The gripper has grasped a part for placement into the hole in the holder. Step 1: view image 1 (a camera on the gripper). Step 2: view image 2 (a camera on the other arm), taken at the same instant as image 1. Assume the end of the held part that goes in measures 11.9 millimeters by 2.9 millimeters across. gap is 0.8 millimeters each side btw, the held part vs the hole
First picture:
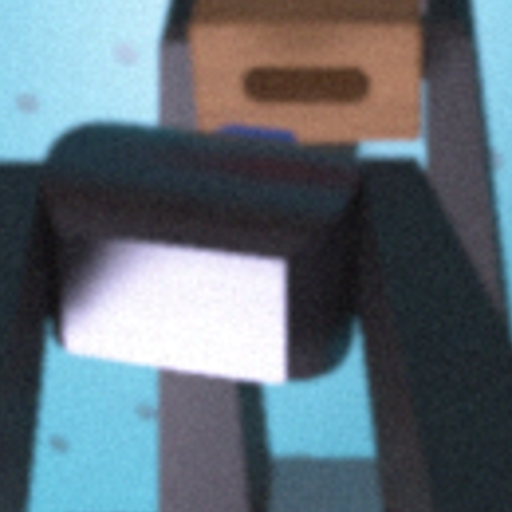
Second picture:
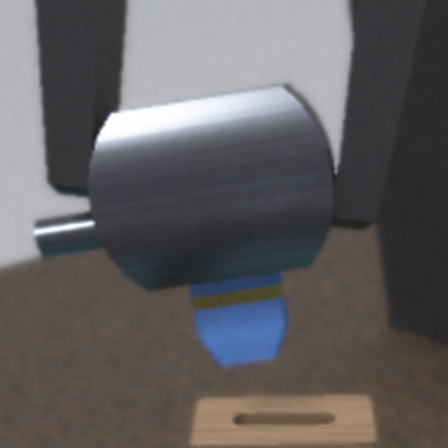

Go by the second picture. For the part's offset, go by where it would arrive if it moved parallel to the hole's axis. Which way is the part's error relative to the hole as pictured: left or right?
Left

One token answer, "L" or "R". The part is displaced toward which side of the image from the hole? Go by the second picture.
L

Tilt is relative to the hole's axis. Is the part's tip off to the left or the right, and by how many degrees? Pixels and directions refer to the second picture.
The right, 8°

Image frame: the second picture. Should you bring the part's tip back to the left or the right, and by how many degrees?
The left, 8°

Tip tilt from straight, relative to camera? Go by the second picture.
7° toward the camera.

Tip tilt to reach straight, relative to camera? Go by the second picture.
7° away from the camera.
